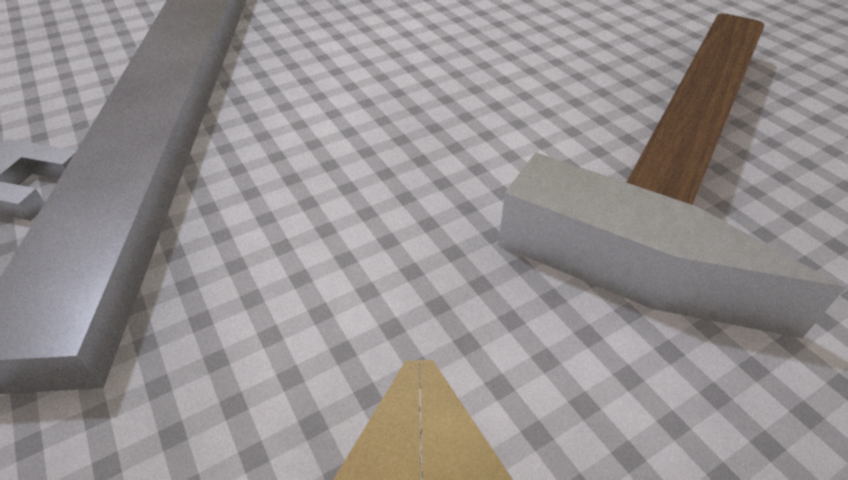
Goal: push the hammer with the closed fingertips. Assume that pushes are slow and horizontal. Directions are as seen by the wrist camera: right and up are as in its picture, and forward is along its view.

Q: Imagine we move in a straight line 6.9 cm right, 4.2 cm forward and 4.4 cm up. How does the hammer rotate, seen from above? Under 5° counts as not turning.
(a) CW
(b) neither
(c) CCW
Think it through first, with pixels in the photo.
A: The push goes from [419, 383] to [647, 202].
In the photo, it goes mostly right.
The center of mass is at [634, 223]. Projected to the push's height, it's at [640, 207].
The push's line passes through the center of mass.
Pushing right, through the center of mass, slides it with almost no turn.
Answer: b

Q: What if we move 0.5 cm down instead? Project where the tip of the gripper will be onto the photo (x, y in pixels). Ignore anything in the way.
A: [419, 406]

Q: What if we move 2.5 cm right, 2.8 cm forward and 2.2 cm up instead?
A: [510, 279]

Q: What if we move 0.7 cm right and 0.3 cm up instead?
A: [448, 371]

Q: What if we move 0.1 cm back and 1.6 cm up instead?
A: [419, 312]

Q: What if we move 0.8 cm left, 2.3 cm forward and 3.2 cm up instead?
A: [389, 245]
